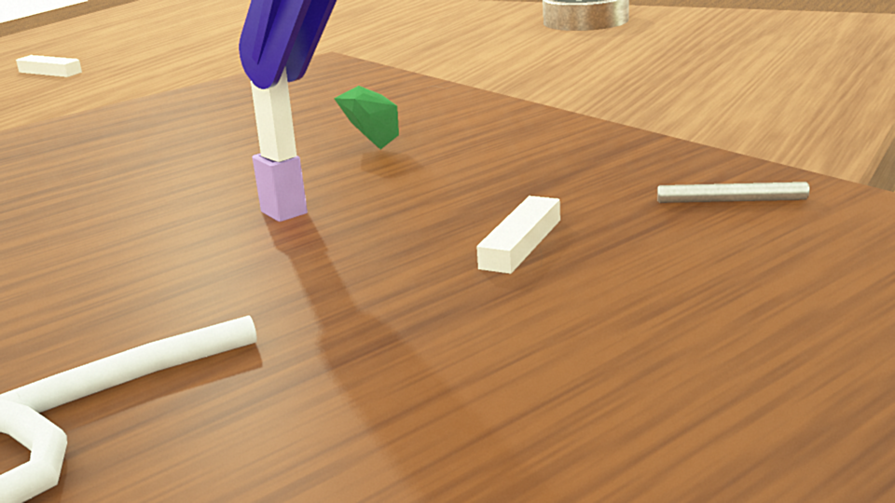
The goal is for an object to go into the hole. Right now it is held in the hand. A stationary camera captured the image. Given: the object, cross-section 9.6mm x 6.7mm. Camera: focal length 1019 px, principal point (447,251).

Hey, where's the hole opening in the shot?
(275,156)
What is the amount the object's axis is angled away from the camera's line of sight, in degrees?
73
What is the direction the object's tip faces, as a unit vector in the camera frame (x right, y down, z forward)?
[0.06, 0.91, 0.40]
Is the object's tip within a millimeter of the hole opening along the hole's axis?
Yes
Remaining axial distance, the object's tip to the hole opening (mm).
0.6 mm
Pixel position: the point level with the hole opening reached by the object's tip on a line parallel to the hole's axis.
(279,157)
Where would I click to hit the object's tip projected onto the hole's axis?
(275,154)
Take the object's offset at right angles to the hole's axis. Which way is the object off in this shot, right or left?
It's off to the right.
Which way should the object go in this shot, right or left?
It should go left.
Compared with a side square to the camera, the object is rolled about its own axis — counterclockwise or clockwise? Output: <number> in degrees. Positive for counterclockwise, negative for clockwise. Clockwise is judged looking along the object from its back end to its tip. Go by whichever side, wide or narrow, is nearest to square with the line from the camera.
33
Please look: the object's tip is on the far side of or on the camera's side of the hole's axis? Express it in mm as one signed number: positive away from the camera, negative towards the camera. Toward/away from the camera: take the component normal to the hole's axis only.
-2.1
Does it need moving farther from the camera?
Yes.
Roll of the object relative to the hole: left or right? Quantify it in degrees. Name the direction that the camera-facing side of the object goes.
7 degrees right
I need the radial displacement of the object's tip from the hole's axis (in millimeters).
2.4
